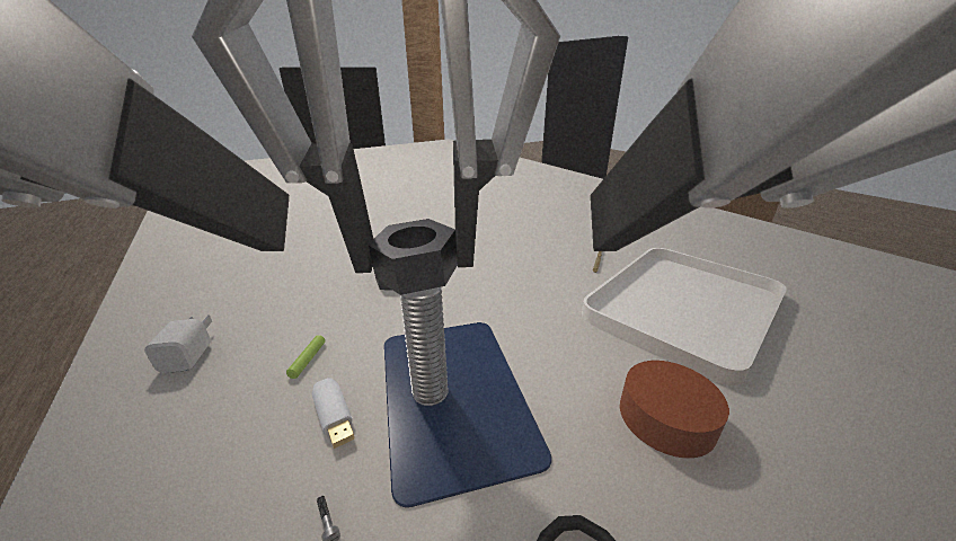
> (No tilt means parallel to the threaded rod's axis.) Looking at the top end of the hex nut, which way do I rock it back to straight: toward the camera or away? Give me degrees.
Away from the camera, 3.0°
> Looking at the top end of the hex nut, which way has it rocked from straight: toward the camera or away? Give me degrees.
Toward the camera, 3.0°
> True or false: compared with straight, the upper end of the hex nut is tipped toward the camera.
True
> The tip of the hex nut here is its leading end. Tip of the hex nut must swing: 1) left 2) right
1
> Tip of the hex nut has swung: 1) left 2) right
2
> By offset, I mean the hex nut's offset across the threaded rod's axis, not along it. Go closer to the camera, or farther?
Farther.
